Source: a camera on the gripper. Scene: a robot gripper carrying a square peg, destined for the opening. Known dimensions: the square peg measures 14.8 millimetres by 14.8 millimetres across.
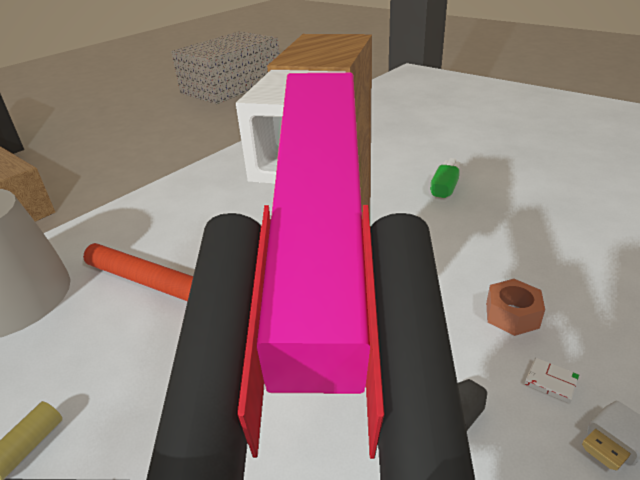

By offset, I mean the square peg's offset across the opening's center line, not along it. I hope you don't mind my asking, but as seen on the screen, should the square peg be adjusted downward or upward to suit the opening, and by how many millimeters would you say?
Downward, 18.2 mm
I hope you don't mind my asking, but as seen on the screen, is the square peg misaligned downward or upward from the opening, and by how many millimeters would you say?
Upward, 18.2 mm
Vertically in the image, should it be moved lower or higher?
Lower
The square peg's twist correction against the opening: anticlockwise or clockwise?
The twist correction is anticlockwise.
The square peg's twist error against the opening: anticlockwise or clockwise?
The twist error is clockwise.
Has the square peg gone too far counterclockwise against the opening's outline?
No
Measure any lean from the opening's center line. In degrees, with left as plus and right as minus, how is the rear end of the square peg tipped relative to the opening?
-13.4°
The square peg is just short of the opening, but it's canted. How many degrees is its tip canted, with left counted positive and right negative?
+13.4°
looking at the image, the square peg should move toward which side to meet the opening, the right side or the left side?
the left side
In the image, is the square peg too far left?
No
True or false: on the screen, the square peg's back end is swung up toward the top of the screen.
False
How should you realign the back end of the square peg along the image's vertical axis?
Tilt it up
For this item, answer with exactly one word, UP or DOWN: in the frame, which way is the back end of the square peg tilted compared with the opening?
DOWN
